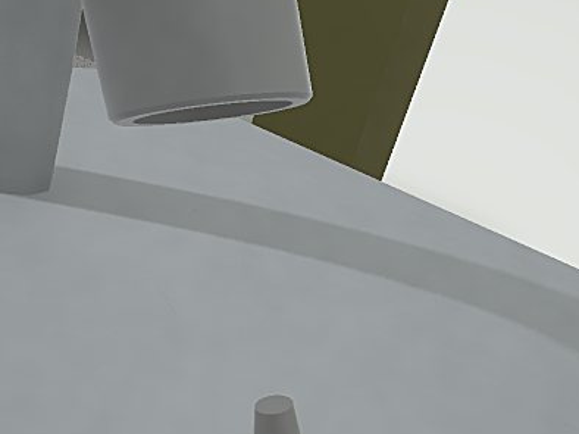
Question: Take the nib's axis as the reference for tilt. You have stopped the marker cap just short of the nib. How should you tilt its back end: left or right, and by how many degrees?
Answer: Right, 5°

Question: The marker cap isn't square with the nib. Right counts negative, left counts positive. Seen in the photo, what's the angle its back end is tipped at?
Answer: 5°

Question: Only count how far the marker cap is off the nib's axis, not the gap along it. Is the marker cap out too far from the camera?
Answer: Yes

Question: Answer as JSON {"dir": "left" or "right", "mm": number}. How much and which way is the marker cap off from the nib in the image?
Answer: {"dir": "left", "mm": 2}

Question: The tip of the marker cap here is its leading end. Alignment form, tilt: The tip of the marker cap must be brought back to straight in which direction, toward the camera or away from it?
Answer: The tip must be brought back 12° away from the camera.

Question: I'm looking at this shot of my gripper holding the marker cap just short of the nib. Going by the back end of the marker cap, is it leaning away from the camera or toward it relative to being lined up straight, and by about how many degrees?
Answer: Away from the camera, 12°

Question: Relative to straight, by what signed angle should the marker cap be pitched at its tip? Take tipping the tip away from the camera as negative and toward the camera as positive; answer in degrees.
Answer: -12°
